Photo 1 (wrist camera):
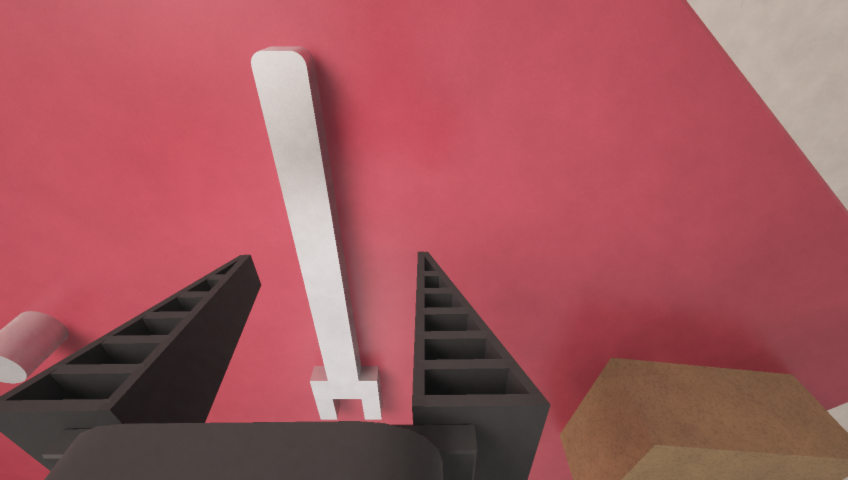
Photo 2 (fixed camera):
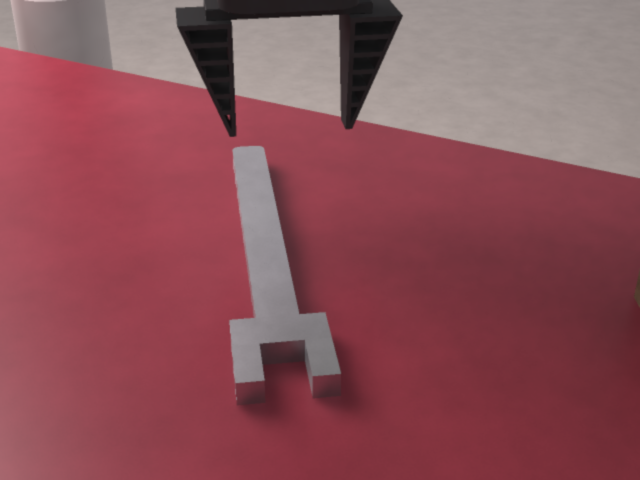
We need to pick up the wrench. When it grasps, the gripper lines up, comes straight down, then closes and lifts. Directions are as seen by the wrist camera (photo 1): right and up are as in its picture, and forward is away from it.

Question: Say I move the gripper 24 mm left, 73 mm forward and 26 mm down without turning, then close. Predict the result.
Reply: It's held firmly, and lifts cleanly.
